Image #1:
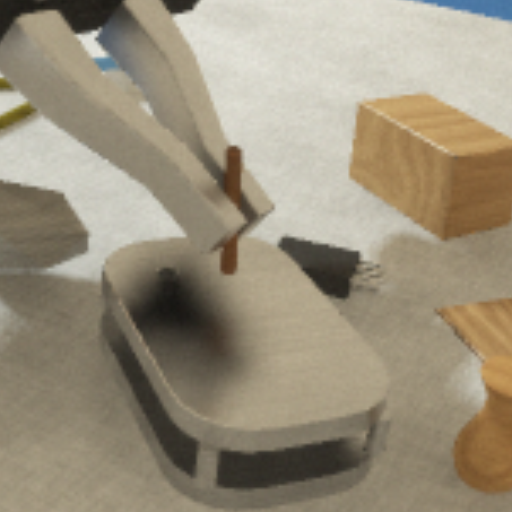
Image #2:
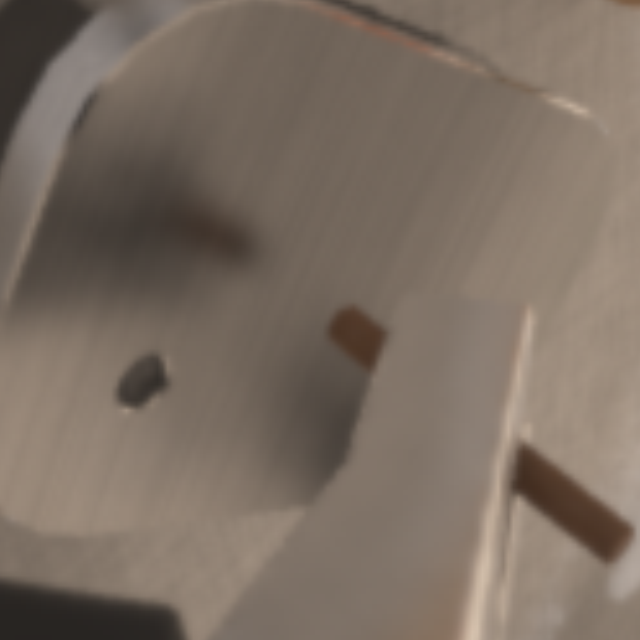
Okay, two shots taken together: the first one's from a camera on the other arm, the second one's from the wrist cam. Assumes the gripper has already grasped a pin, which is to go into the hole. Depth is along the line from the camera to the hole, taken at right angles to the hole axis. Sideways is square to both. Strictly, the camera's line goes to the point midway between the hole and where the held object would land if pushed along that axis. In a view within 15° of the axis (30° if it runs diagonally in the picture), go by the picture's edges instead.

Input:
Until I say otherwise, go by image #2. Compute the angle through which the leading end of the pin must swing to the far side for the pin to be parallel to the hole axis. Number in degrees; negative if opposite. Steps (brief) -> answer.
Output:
Leading end at [341, 321]
30 mm back along its center line: [574, 509]
If it were straight, that would be at [578, 490]
The difference has a component of 10.1 px to the far side
At about 4.12 px/mm, that's 10.1 / 4.12 = 2.5 mm
Its tail end leans asin(2.5 / 30) = 5° that way, so its leading end points to the near side
Final answer: 5

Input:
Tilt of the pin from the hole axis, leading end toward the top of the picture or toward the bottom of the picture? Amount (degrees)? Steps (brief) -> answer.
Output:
Leading end at [341, 321]
30 mm back along its center line: [574, 509]
If it were straight, that would be at [578, 490]
The difference has a component of 16.4 px toward the bottom of the picture
At about 11.37 px/mm, that's 16.4 / 11.37 = 1.4 mm
Its tail end leans asin(1.4 / 30) = 3° that way, so its leading end points toward the top of the picture
Final answer: Up, 3 degrees

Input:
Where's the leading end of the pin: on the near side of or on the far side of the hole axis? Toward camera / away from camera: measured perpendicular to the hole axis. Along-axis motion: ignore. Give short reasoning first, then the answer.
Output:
Image #2: leading end at [341, 321], hole at [144, 383]
Image #1: leading end at [228, 271], hole at [167, 272]
Let g be the gap along the axis, d the offset away from image #2's camera, and s the offset downward in image #2
s ≈ -16.3 mm
In image #2 it looks 10.5 mm out along the axis: 0.78 g + 0.63 d + 0.05 s = 10.5
In image #1 it looks 1.3 mm out along the axis: 0.88 g - 0.48 d + 0.02 s = 1.3
Solving: g = 7.0 mm, d = 9.4 mm
Final answer: Far side

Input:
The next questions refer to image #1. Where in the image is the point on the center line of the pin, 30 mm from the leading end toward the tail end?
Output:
[233, 169]

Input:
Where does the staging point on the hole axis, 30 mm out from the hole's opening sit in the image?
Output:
[175, 171]

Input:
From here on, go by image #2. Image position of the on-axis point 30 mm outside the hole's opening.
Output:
[365, 572]

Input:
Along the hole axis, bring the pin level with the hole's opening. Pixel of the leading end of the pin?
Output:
[293, 286]

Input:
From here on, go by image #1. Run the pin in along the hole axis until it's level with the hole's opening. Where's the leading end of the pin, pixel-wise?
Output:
[225, 295]
